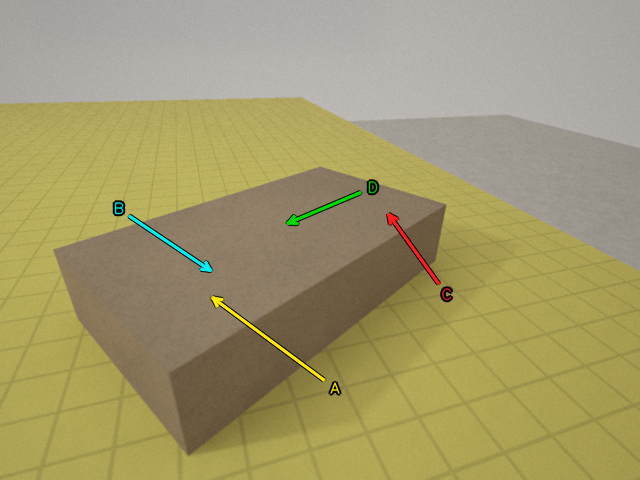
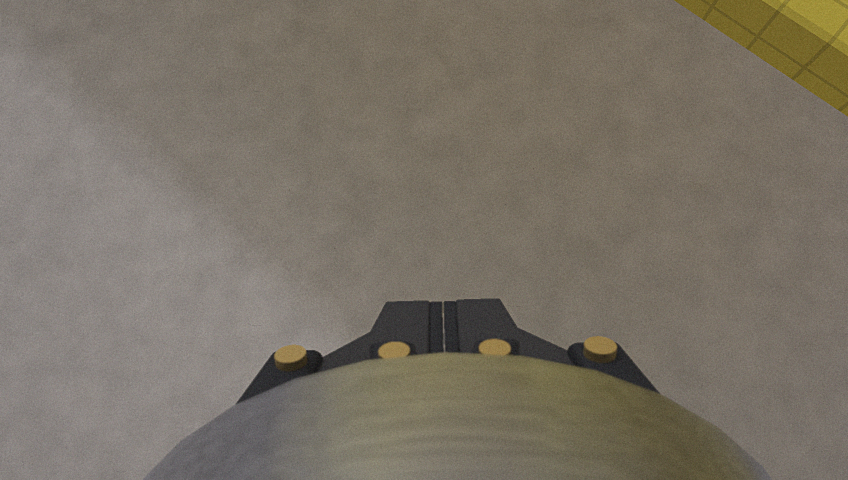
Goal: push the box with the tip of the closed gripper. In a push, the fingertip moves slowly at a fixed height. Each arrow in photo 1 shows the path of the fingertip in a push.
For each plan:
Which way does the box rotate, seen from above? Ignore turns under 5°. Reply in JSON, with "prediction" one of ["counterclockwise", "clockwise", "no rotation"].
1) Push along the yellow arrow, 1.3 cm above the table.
{"prediction": "clockwise"}
